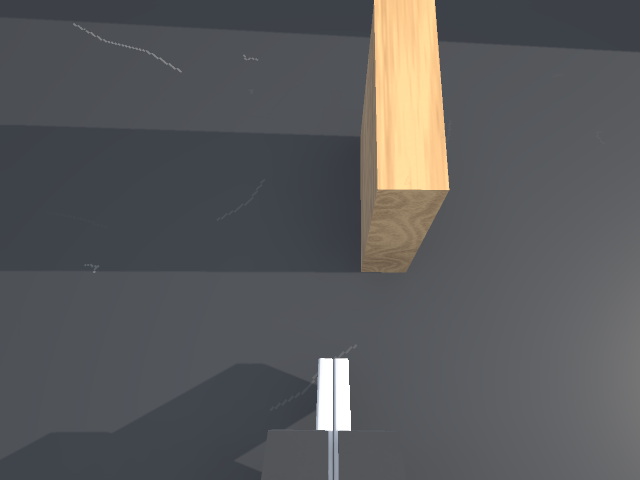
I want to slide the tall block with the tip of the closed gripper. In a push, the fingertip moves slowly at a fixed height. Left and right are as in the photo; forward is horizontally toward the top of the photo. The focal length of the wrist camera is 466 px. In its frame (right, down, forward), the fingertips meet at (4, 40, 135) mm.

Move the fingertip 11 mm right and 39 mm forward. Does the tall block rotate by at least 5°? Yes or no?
No

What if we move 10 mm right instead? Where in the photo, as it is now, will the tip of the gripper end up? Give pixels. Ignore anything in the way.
(369, 376)

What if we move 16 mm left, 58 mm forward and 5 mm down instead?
(284, 202)
